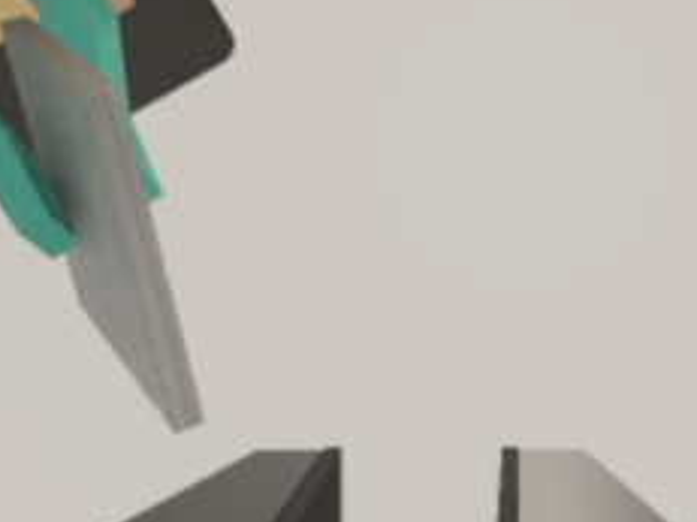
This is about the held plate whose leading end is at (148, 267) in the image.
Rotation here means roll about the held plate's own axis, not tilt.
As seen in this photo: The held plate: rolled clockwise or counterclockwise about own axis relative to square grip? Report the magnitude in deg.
clockwise, 17°
